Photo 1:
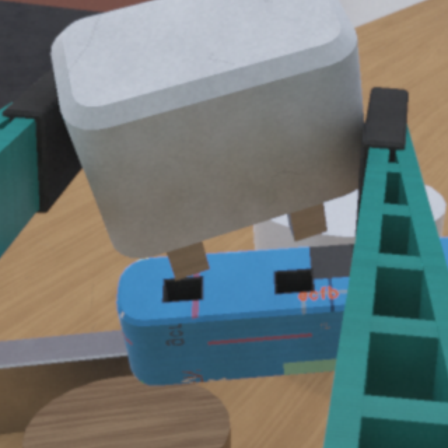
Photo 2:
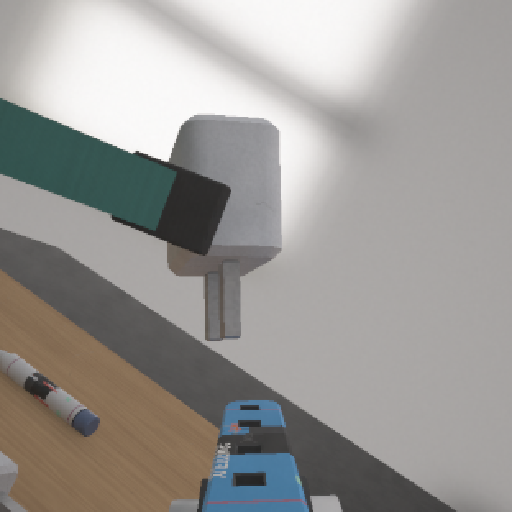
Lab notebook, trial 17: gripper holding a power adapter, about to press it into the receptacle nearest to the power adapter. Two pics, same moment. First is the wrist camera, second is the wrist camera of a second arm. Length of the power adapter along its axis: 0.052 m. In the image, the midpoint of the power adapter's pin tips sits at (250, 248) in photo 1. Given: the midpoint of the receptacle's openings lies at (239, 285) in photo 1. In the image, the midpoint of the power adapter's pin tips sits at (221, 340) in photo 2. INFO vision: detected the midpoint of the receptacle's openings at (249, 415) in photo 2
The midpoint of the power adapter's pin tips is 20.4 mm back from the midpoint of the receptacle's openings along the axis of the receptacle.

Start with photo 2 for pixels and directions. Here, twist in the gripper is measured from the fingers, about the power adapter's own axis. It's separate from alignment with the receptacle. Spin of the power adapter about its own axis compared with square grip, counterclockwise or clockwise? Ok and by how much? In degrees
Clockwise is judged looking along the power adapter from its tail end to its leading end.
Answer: 24.5° counterclockwise
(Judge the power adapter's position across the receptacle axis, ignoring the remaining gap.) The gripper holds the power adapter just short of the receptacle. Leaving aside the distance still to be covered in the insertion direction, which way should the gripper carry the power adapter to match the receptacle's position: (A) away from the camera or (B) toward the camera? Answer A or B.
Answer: A
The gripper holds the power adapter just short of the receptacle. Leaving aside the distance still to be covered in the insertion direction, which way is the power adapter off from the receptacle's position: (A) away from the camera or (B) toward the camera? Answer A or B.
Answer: B
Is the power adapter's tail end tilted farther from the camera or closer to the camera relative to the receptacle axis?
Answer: farther
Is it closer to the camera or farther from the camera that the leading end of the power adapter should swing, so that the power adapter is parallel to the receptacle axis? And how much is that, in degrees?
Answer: 5.3° farther
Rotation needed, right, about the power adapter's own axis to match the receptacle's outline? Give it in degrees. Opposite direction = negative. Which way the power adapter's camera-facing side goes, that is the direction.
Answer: -13.4
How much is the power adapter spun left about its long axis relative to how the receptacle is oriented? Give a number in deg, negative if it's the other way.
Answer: -13.4
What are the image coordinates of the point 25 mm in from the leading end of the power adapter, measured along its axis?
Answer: (220, 244)
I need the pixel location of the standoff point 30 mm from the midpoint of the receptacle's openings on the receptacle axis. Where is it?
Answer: (246, 302)
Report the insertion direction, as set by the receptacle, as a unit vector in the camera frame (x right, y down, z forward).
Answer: [0.02, 1.00, 0.04]
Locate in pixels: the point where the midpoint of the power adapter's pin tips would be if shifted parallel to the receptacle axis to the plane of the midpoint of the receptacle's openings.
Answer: (223, 417)
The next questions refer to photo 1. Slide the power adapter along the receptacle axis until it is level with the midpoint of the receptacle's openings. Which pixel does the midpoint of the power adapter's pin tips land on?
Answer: (255, 312)
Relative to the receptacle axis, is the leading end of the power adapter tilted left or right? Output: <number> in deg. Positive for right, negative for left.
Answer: 5.2
